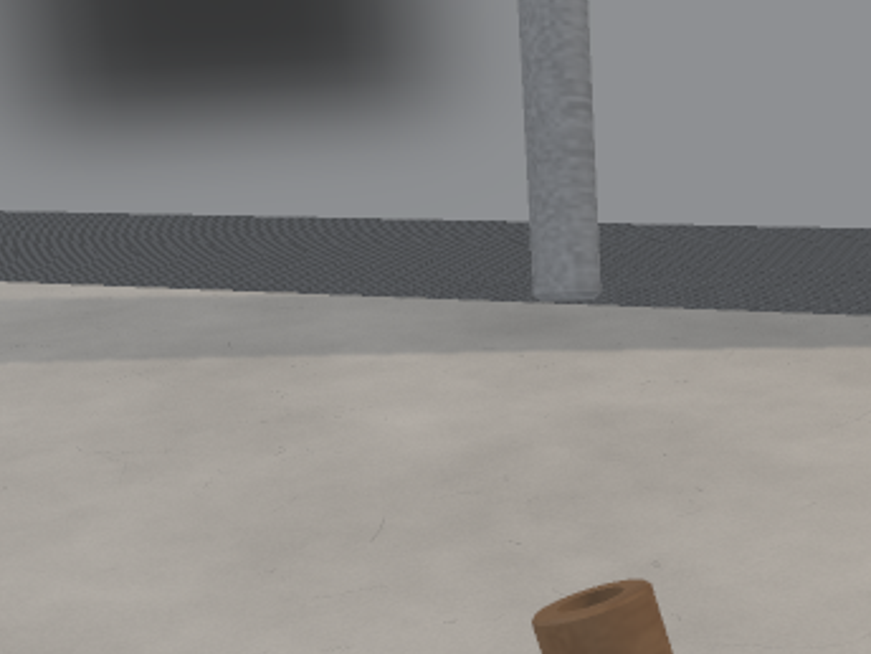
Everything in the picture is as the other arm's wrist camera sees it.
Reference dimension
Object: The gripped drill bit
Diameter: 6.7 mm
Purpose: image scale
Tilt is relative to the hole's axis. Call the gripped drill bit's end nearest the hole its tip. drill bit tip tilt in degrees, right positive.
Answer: -14.7

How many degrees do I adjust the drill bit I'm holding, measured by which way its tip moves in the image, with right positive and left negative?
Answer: 14.7°

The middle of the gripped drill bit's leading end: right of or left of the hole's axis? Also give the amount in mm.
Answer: Right, 6.8 mm

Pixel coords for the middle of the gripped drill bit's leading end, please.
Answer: [567, 300]

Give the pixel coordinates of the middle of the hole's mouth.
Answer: [590, 599]

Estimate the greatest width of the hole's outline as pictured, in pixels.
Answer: 70 px

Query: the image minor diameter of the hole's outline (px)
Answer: 13 px

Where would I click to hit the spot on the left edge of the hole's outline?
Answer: [556, 609]

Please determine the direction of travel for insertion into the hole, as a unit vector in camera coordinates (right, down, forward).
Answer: [0.30, 0.93, 0.20]

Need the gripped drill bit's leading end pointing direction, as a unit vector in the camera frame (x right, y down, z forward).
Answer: [0.05, 0.98, 0.18]

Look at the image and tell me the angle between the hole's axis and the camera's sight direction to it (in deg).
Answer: 79.3°

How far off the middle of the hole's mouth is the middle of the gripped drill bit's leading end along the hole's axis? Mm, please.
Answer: 29.0 mm

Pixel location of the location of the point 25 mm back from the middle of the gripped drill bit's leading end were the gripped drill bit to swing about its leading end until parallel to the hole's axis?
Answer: [487, 41]

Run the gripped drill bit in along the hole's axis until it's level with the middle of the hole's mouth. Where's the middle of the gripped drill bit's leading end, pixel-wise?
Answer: [653, 577]

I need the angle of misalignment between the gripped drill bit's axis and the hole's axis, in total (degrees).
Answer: 14.8°
